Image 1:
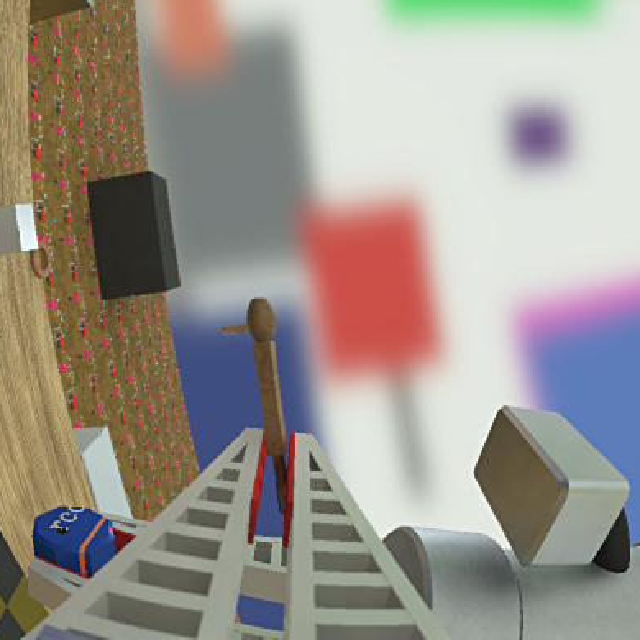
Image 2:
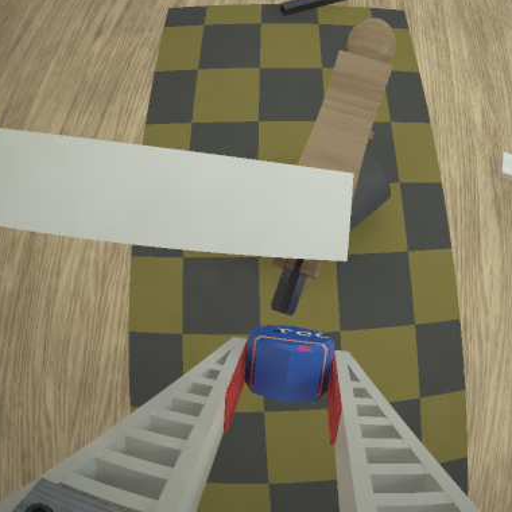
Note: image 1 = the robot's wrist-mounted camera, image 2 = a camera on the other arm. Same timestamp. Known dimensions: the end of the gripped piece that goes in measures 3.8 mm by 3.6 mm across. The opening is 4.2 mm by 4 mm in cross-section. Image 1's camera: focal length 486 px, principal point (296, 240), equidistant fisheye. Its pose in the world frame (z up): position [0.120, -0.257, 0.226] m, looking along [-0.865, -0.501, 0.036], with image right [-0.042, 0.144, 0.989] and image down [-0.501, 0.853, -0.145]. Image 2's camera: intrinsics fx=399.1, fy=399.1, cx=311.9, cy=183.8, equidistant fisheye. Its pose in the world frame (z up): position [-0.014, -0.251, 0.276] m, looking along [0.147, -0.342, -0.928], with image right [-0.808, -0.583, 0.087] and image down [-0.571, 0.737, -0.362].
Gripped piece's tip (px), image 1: (286, 513)
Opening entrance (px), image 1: (62, 531)
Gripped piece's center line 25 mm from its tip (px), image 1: (274, 423)
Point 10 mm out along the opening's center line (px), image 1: (60, 503)
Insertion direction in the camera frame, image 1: [-0.10, 0.99, -0.02]
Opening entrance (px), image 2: (278, 331)
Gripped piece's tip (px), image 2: (280, 312)
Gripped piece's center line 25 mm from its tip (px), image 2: (331, 162)
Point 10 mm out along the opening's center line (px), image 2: (282, 300)
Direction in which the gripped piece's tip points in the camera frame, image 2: [-0.31, 0.88, -0.35]
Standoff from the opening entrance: 18.8 mm
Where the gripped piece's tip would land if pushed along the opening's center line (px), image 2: (266, 425)
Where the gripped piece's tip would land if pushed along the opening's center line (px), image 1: (280, 568)
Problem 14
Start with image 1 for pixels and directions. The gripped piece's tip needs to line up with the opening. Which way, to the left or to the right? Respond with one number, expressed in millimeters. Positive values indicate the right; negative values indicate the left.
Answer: -61.5
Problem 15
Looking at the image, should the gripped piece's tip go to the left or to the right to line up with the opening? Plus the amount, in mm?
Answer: 61.5 mm left
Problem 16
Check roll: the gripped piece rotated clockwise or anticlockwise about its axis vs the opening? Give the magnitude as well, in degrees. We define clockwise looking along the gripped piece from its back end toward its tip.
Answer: Can't tell exactly from this view: somewhere between 27° clockwise and 4° anticlockwise. A closer look or another angle would help.
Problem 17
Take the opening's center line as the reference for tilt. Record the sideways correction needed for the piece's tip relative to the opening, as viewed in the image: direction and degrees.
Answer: Left, 10°
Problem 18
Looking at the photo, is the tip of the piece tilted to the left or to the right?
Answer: To the right.
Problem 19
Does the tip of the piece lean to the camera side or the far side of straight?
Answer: It leans to the camera side, by 14°.
